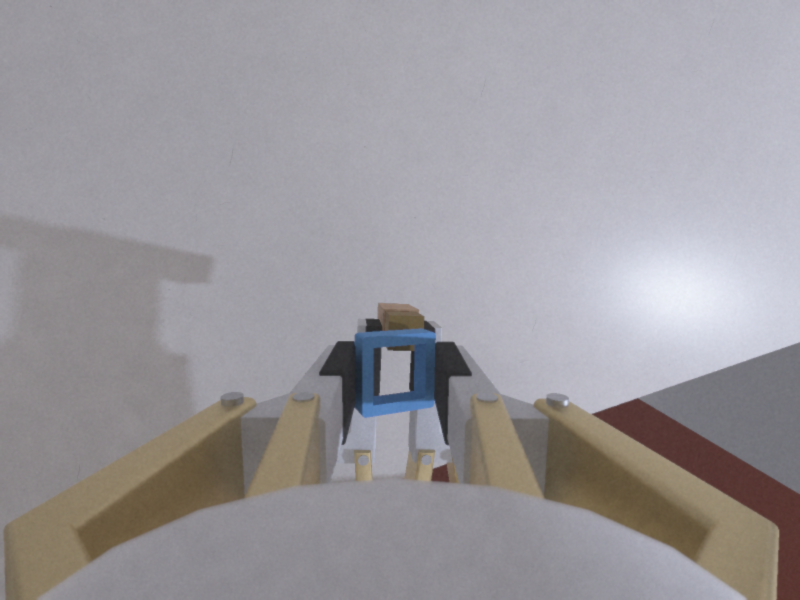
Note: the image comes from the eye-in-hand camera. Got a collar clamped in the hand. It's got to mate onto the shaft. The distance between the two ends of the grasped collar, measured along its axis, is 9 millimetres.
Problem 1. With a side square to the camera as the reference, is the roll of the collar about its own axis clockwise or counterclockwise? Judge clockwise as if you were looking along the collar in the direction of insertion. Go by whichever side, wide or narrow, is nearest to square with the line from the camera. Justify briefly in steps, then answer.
Across its leading end, its midline runs from (389,404) to (390,330)
Square to the camera, that would run from (370,401) to (409,335)
So it's rolled about 34° counterclockwise
=> Counterclockwise
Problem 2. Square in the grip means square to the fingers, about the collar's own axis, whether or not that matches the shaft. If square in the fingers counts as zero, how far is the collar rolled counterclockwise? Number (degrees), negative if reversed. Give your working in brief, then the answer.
Across its leading end, its midline runs from (389,404) to (390,330)
Square in the fingers, that would run from (389,404) to (390,330)
So it's rolled about 0°
=> 0
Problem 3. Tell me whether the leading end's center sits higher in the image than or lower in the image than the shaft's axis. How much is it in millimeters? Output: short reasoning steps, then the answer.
Leading end at (390,367), shaft at (406,333)
Gap along the axis ≈ 6.2 mm
Pushed straight on, it lands at (388,364)
Its miss has a component of 30.3 px toward the bottom of the picture
Scale that way ≈ 2.67 px/mm
Offset = 30.3 / 2.67 = 11.3 mm
=> Lower, 11.3 mm
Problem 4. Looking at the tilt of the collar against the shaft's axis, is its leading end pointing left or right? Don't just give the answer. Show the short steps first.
Leading end at (390,367)
10 mm back along its center line: (401,374)
If it were straight, that would be at (392,374)
The difference has a component of 9.4 px right
At about 2.98 px/mm, that's 9.4 / 2.98 = 3.2 mm
Its back end leans asin(3.2 / 10) = 19° that way, so its leading end points left
=> Left
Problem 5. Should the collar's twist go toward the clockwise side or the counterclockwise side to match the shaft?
clockwise
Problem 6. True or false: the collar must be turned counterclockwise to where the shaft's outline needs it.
False
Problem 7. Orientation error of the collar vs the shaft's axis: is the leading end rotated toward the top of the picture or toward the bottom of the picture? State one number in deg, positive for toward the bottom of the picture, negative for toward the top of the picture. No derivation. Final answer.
-2
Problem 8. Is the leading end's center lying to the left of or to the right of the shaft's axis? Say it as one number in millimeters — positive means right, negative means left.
-6.5
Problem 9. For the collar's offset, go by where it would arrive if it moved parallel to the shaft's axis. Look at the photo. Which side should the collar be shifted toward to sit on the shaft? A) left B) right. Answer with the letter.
B
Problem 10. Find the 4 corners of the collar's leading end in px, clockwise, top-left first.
(353,332), (424,328), (422,399), (353,409)
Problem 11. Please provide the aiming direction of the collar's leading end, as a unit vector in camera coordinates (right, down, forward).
[-0.42, -0.10, 0.90]
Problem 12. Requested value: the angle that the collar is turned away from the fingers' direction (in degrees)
24°
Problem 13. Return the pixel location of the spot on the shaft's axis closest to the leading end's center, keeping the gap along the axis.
(408,335)
